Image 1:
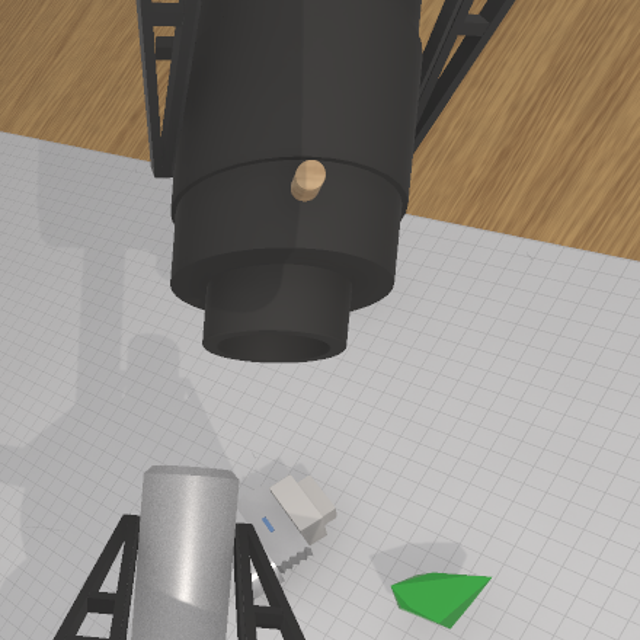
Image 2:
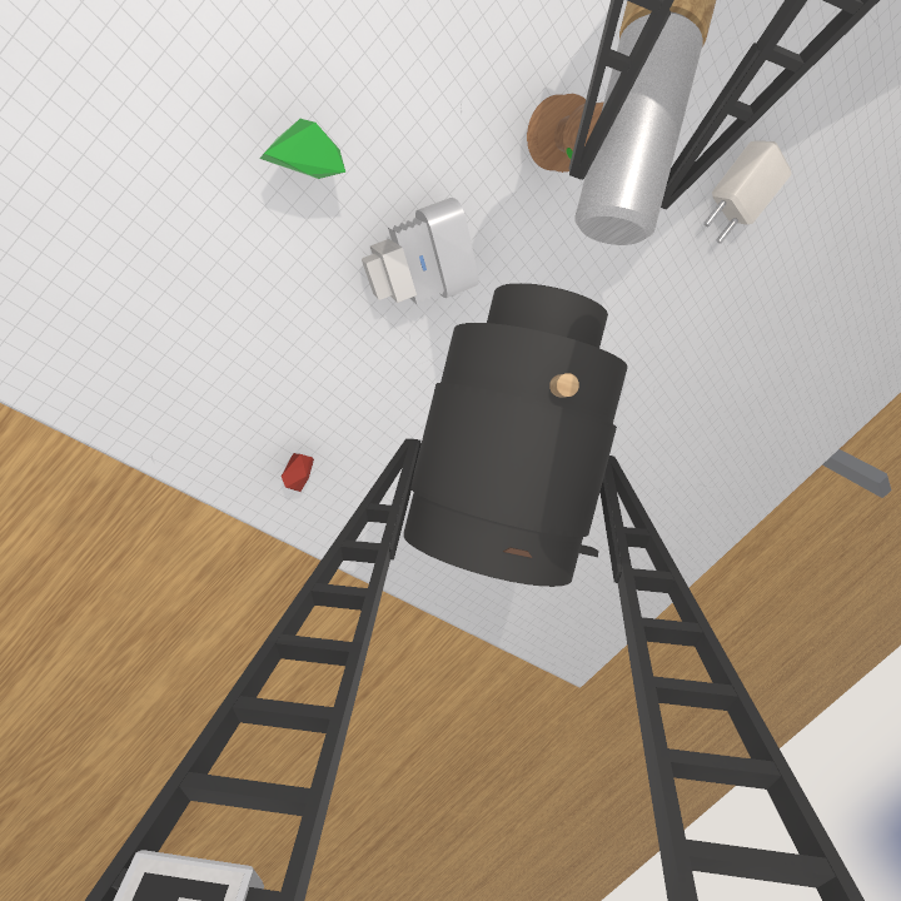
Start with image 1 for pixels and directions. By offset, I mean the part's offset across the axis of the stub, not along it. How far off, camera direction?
7 mm too close to the camera.

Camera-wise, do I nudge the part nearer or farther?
farther

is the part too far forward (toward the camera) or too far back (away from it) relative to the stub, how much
too far forward, 7 mm

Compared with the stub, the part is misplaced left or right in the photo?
Right

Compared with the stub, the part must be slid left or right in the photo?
Left

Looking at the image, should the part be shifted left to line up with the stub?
Yes
